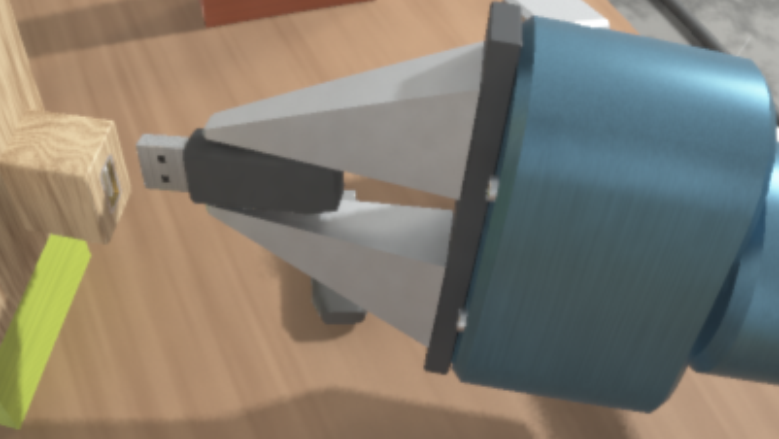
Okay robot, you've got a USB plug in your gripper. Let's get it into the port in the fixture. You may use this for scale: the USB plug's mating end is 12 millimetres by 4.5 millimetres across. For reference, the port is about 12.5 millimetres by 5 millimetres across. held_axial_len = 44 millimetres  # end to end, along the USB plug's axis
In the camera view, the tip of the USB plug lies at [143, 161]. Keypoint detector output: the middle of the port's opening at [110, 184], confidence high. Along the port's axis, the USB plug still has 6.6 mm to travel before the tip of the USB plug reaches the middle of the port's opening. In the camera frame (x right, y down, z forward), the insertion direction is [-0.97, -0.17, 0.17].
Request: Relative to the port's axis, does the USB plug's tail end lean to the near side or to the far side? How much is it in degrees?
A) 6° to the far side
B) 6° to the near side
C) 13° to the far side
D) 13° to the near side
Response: B
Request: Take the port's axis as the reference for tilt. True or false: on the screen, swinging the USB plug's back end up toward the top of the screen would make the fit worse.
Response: True
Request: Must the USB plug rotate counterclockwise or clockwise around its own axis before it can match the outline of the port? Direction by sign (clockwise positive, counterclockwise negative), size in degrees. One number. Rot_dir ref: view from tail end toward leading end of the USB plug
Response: -14
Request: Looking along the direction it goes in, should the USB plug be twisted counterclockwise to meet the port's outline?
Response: Yes.
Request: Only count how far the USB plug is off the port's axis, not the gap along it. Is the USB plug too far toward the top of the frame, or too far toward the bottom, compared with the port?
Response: Too far toward the top
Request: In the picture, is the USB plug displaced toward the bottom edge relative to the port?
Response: No
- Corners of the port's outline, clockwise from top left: [109, 157], [119, 193], [112, 210], [101, 175]
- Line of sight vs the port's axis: 69°
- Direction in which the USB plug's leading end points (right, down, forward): [-0.96, -0.10, 0.27]
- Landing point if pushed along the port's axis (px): [116, 157]
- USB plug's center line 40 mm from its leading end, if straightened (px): [320, 190]
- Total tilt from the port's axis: 7°
